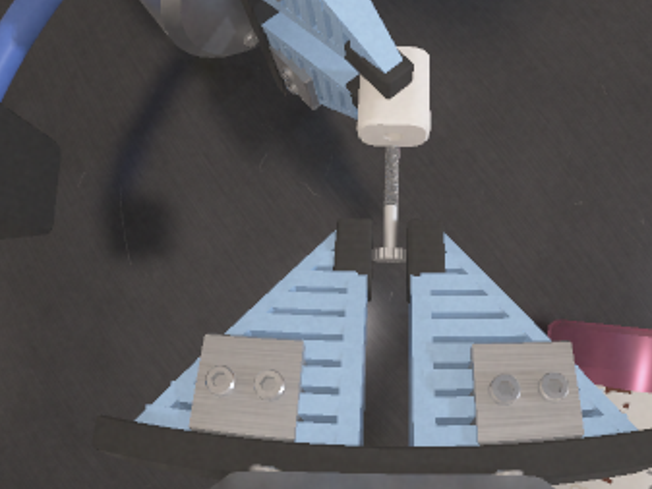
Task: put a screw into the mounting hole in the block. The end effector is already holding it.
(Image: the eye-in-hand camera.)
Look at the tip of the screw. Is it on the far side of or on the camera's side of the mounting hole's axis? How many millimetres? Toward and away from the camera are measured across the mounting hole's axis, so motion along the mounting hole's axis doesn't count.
Far side, 2.7 mm

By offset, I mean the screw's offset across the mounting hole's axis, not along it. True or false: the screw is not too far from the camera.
False

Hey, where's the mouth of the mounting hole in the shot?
(393, 136)

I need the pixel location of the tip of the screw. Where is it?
(392, 146)

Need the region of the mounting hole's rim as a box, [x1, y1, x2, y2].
[383, 132, 403, 140]

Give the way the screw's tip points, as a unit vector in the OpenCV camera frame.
[0.02, -0.98, 0.20]

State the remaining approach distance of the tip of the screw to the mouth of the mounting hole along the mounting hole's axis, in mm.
1.2 mm

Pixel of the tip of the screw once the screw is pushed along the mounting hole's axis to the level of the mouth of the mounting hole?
(392, 141)

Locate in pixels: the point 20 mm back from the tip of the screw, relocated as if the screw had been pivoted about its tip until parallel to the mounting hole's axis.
(390, 239)

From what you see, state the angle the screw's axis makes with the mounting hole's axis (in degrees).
1°
